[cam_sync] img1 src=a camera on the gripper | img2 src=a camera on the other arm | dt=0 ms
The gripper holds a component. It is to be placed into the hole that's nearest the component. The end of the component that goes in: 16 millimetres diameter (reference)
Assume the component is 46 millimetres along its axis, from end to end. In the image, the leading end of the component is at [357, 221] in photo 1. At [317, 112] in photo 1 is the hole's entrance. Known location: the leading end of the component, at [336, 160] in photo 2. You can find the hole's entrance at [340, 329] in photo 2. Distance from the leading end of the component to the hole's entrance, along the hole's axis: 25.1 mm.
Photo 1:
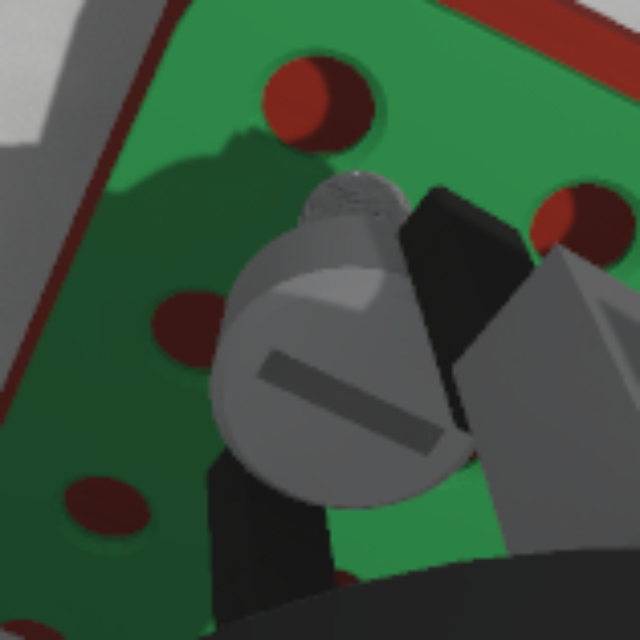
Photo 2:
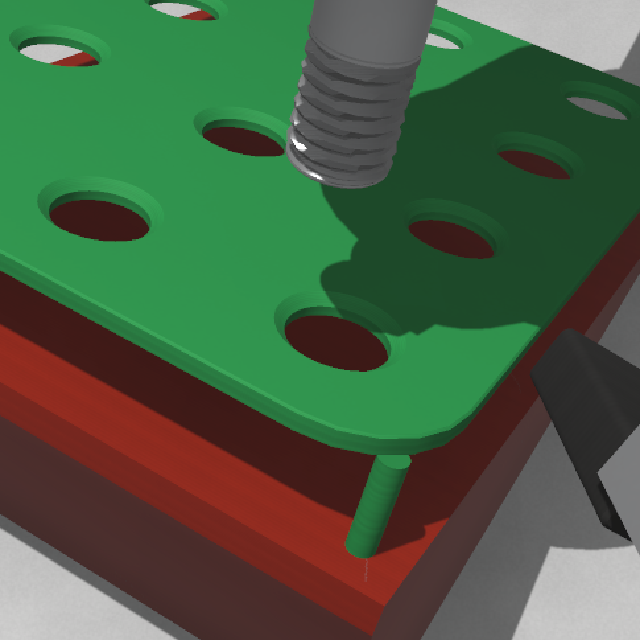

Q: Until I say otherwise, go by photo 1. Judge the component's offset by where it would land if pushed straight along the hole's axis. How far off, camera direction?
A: 3.8 mm too far from the camera.

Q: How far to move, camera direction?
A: 3.8 mm toward the camera.

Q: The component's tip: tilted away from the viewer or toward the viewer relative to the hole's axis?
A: away

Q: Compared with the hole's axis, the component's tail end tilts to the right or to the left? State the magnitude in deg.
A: right, 0.9°

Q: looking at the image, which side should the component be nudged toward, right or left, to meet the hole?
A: left
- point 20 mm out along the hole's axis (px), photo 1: [308, 173]
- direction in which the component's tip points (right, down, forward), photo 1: [0.15, -0.44, 0.89]
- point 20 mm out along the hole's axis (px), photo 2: [374, 217]
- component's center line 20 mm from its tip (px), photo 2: [369, 26]
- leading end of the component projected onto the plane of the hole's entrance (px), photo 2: [299, 304]
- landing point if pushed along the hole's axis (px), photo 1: [363, 140]
